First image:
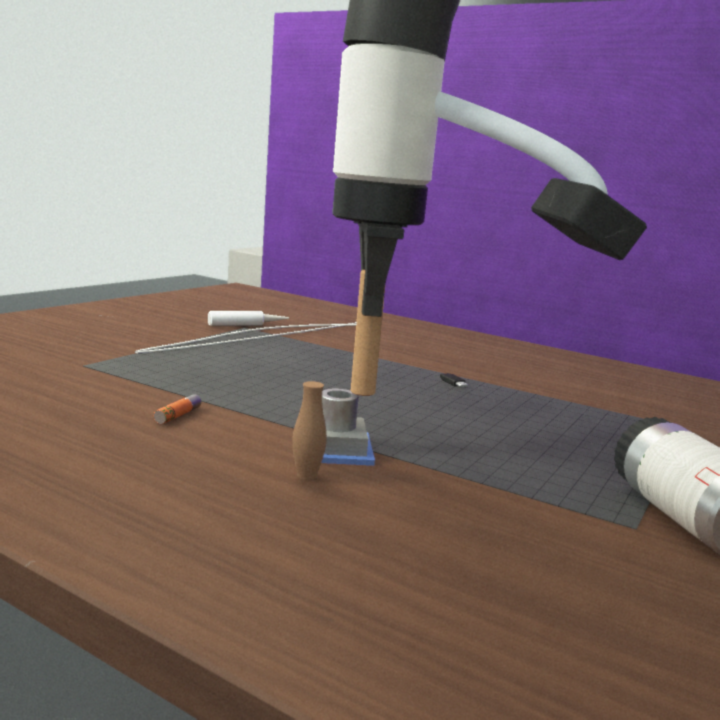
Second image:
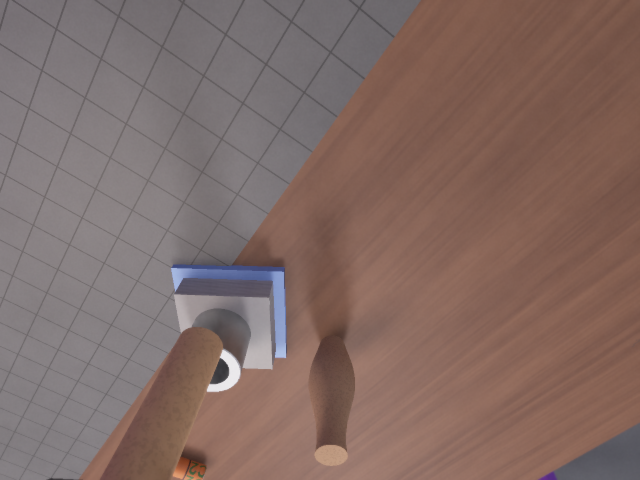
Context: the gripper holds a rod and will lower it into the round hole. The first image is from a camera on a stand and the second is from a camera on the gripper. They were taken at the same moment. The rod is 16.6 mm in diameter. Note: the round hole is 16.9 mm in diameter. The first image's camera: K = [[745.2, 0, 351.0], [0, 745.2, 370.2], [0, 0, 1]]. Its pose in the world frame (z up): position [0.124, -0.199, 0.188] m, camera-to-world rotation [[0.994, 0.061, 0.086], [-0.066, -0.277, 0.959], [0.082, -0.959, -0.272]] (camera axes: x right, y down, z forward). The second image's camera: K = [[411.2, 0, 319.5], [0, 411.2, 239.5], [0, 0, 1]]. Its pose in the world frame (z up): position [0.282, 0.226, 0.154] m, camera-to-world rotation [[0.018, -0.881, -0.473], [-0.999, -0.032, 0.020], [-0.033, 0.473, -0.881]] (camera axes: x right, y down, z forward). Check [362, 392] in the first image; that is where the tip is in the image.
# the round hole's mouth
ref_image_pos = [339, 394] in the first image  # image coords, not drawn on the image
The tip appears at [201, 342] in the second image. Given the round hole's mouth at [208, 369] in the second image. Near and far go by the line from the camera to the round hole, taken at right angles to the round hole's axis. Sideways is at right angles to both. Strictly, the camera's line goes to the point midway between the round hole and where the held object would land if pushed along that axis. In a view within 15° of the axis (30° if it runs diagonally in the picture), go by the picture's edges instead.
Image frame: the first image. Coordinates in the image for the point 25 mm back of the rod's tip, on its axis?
[366, 356]
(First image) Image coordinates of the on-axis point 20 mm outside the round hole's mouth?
[341, 365]
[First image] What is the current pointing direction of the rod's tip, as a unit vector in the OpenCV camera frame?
[-0.08, 0.97, 0.23]
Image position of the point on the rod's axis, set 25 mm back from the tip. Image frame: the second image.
[175, 396]
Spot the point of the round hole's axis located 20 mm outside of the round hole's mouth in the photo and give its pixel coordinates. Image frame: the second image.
[192, 412]
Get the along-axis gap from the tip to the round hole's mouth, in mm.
1.9
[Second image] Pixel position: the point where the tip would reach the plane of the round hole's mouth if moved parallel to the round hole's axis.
[203, 339]
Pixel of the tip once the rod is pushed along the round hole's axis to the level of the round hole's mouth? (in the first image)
[362, 395]
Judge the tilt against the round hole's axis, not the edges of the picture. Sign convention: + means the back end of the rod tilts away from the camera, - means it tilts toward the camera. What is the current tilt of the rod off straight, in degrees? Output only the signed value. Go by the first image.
+2
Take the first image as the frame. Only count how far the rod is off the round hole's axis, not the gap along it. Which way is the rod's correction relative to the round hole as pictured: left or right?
Left
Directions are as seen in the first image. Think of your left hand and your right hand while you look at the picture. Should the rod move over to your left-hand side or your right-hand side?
It should move over to the left-hand side.
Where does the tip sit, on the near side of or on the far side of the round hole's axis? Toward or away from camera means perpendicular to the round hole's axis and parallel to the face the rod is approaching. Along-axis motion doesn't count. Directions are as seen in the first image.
far side
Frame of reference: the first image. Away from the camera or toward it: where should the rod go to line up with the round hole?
Toward it
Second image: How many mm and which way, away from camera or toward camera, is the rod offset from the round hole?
14.2 mm toward the camera.
